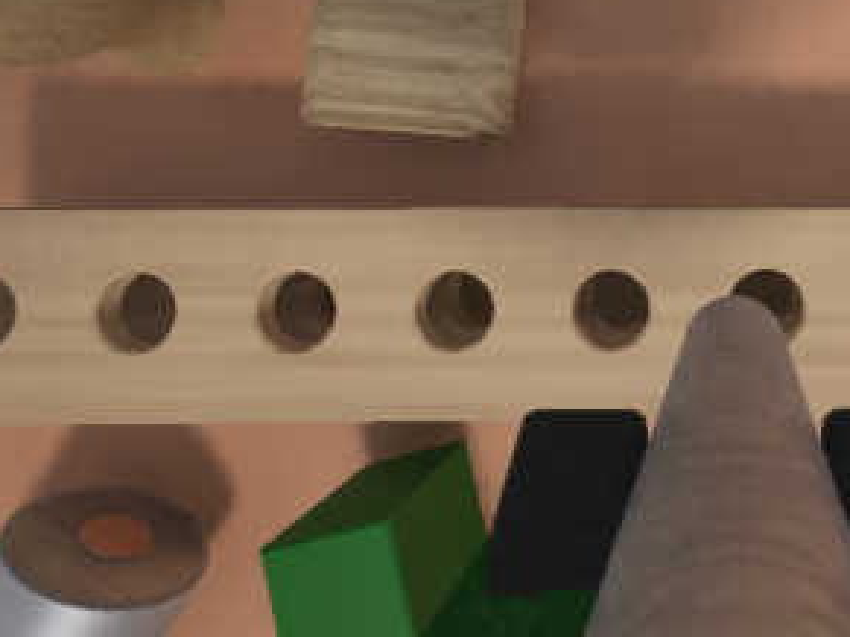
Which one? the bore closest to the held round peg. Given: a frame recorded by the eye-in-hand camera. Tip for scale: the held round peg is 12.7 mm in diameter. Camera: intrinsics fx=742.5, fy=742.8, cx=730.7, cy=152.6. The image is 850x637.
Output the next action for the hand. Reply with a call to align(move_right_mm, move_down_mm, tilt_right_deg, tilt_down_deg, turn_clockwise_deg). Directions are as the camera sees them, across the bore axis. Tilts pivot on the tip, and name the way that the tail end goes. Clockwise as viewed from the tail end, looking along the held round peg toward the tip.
align(6.1, 0.2, 1, 0, 0)

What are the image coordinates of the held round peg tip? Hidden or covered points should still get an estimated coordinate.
(734, 345)

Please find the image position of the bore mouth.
(766, 308)

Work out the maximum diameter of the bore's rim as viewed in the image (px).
78

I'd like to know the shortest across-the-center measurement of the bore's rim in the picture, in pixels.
77

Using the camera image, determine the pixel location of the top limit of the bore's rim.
(766, 269)

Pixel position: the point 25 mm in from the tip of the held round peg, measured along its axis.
(734, 403)

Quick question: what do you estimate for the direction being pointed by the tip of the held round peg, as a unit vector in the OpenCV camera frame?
[0.00, 0.05, 1.00]

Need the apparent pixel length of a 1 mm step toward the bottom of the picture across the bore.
6.1

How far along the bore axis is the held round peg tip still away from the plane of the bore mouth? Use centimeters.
Hard to tell from nearly end-on: about 2.10 to 3.40 cm. A side view would settle it.

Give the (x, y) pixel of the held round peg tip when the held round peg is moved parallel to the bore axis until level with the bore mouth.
(729, 307)
